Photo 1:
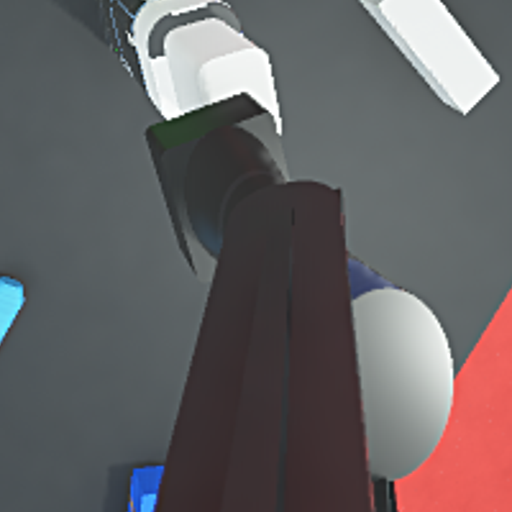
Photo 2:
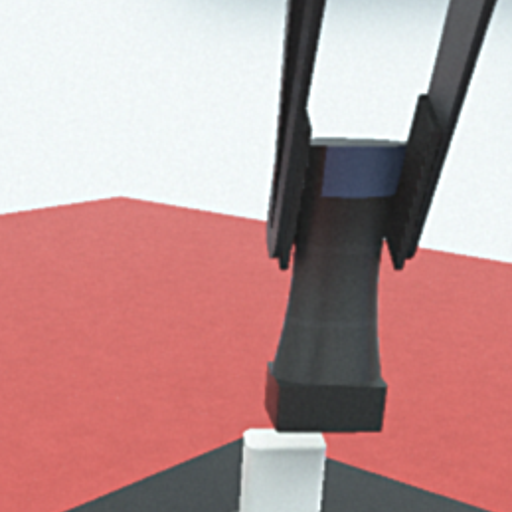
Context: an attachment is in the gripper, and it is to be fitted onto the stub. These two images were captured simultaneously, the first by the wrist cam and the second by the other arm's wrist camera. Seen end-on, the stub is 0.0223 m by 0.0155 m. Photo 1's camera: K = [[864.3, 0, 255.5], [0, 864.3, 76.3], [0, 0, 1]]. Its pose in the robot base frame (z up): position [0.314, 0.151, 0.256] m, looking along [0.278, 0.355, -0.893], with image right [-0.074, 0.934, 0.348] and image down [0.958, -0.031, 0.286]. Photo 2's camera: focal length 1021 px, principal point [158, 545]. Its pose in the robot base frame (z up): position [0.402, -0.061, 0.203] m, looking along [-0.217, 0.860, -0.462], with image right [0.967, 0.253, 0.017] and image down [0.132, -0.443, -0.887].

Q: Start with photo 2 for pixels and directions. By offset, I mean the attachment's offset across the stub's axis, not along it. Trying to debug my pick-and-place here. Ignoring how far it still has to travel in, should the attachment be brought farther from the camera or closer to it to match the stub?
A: Farther
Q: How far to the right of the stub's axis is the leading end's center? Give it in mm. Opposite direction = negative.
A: 9.6
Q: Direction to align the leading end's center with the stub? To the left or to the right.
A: left
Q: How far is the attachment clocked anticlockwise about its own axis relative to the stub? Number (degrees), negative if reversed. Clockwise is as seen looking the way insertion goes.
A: 3
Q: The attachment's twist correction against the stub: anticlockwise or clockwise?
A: The twist correction is clockwise.
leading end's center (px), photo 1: [214, 172]
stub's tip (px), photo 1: [240, 103]
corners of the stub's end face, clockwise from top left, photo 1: [194, 64], [265, 43], [283, 140], [216, 162]
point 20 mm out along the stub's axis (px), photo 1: [276, 137]
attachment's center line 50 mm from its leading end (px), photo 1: [320, 305]
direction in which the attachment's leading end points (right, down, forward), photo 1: [-0.35, -0.29, 0.89]
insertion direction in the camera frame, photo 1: [-0.35, -0.29, 0.89]
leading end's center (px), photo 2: [321, 418]
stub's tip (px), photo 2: [284, 439]
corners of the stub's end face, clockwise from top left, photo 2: [243, 429], [319, 430], [328, 450], [248, 449]
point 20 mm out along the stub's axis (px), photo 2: [290, 371]
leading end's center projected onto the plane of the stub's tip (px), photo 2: [318, 454]
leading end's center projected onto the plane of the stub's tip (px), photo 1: [199, 153]
